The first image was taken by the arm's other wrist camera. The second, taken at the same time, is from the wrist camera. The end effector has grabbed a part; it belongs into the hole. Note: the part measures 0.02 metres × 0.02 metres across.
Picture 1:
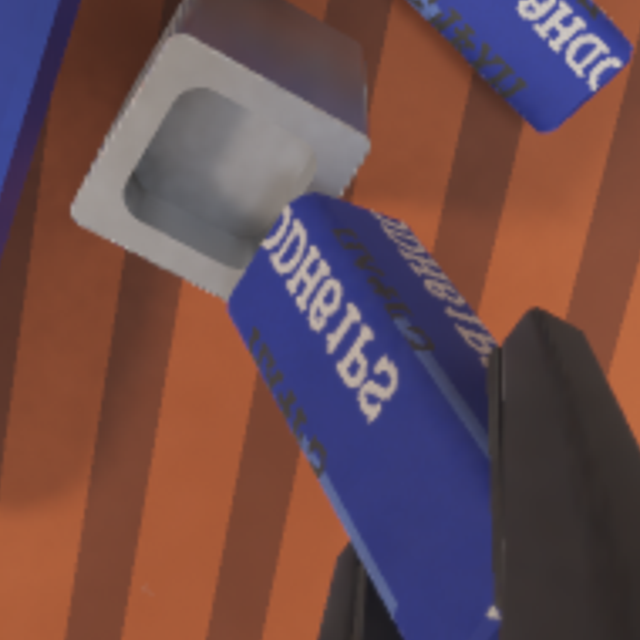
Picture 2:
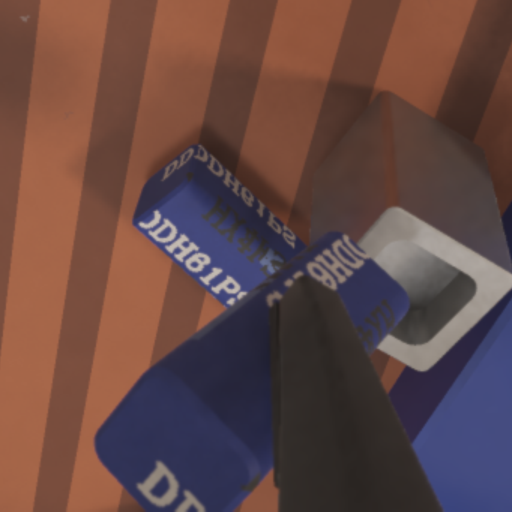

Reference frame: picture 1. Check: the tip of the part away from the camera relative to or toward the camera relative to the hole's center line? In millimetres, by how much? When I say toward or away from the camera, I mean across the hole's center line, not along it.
away, 5.6 mm

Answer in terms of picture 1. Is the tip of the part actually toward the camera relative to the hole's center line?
no

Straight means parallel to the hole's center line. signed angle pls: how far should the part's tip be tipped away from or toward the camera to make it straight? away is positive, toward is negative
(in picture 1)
+11°

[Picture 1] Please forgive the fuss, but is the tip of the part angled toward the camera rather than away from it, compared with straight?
Yes

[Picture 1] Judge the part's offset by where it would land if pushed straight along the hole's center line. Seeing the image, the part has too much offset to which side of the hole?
The right

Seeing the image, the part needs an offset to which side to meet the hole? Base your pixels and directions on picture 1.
The left

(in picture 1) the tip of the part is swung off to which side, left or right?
left

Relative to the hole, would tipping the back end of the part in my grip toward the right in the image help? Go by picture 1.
No
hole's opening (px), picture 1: (220, 180)
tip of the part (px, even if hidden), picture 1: (318, 267)
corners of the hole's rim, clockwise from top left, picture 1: (188, 76), (328, 154), (249, 279), (111, 206)
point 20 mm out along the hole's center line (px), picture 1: (206, 238)
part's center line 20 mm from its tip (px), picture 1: (383, 366)
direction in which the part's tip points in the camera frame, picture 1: [-0.43, -0.50, 0.75]
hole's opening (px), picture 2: (408, 294)
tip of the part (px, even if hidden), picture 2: (344, 296)
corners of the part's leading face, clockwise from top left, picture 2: (336, 228), (412, 299), (351, 361), (280, 293)
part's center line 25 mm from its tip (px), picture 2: (286, 350)
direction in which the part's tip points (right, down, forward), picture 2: [0.46, -0.22, 0.86]
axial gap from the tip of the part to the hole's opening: 11.6 mm
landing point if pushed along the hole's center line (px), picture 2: (344, 258)
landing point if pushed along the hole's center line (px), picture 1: (319, 232)

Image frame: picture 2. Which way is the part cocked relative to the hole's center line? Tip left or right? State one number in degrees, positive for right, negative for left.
20

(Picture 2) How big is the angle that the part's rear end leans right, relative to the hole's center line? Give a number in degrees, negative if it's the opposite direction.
-20
